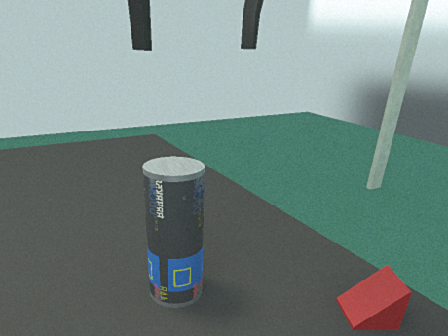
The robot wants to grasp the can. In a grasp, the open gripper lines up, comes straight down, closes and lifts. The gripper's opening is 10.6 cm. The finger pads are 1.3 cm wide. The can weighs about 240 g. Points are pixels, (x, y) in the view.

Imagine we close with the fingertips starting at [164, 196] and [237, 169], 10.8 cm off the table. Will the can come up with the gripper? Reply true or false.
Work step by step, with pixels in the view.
Way in: a finger hits the can at [168, 170].
Answer: false
